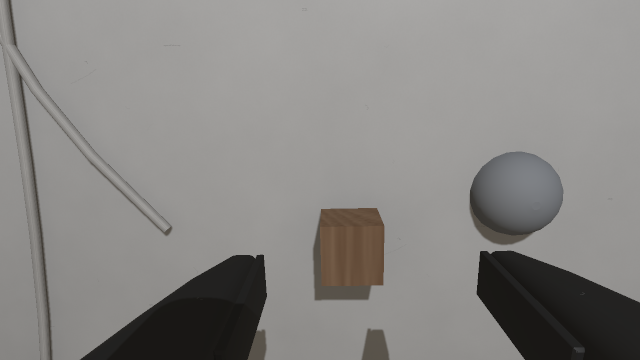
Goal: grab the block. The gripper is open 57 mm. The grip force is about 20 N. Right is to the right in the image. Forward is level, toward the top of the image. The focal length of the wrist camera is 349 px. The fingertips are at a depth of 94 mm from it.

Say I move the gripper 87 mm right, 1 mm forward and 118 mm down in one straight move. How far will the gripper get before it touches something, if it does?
About 106 mm

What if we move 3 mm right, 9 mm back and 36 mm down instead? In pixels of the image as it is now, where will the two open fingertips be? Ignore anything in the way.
[291, 248] and [443, 245]

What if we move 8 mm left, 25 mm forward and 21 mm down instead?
[250, 170] and [432, 165]
